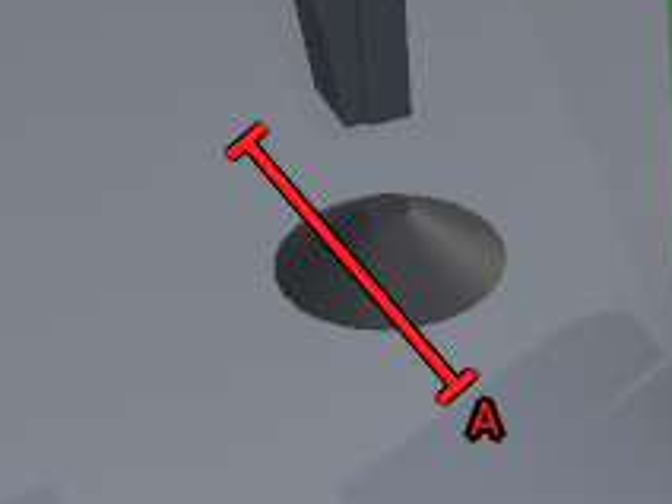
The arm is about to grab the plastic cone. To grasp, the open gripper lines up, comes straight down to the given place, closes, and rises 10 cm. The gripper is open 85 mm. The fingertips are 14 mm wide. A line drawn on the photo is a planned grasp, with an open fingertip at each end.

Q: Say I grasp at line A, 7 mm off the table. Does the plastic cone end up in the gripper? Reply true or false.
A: false
